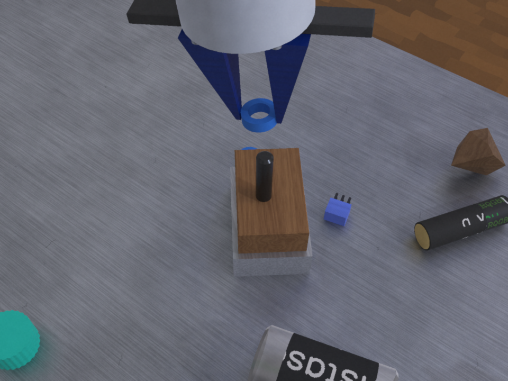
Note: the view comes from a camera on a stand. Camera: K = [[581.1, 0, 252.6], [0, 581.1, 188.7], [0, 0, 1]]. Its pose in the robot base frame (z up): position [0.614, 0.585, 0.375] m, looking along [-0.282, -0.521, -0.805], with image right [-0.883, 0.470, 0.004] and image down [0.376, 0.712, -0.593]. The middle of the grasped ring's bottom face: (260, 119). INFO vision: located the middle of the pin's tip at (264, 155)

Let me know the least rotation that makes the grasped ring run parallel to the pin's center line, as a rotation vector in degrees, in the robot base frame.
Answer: [-5, -4, 0]

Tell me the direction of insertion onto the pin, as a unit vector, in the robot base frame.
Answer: [0.00, 0.00, -1.00]

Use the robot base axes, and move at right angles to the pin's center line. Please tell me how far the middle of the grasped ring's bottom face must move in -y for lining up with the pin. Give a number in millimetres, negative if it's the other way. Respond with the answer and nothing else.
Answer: 8

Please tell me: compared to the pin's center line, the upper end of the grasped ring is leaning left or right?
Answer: left

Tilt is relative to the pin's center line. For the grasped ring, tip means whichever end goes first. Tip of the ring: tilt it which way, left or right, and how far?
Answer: 5° to the left

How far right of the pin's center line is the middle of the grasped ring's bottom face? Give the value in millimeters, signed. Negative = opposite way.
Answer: -3

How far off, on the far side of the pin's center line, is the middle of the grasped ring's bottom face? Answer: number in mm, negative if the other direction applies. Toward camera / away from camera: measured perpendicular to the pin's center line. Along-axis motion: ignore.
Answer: -12

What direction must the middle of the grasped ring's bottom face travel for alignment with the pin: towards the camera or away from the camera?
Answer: away

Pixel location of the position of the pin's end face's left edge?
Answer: (258, 155)

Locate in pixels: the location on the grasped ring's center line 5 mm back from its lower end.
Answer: (259, 112)

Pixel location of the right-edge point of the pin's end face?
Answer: (271, 156)

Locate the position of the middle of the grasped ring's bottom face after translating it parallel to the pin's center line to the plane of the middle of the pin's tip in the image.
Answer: (259, 171)

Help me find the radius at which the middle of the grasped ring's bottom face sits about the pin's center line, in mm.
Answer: 12 mm
